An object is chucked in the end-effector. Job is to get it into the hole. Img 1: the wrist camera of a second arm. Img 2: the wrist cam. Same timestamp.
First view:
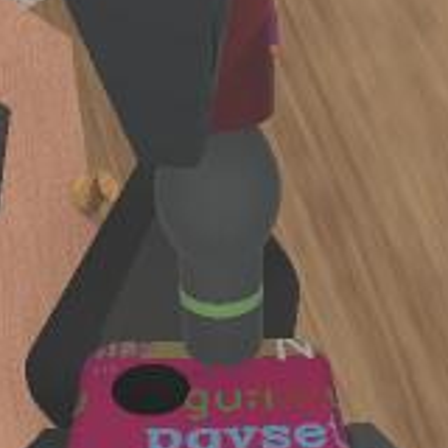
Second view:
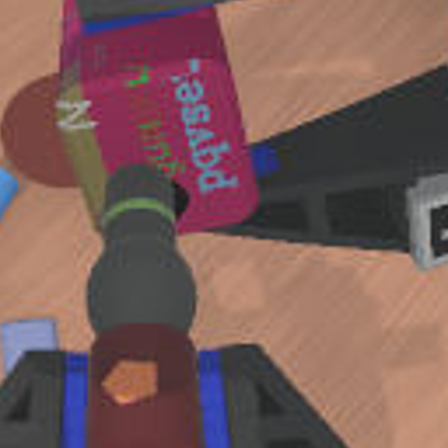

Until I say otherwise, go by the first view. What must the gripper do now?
Move the object 8.6 mm to the left and 0.7 mm toward the viewer. Then slide it straight in.

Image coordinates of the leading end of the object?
[223, 343]

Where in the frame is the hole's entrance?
[150, 388]

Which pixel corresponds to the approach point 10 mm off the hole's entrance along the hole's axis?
[145, 326]

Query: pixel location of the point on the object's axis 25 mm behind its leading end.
[216, 148]

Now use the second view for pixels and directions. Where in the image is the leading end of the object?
[138, 187]

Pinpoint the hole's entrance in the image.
[156, 201]

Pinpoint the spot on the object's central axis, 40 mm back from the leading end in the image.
[144, 434]

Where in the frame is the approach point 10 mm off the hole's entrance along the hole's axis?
[160, 248]

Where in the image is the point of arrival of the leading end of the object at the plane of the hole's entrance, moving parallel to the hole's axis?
[136, 159]

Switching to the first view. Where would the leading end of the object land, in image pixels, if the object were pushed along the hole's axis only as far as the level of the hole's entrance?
[223, 382]
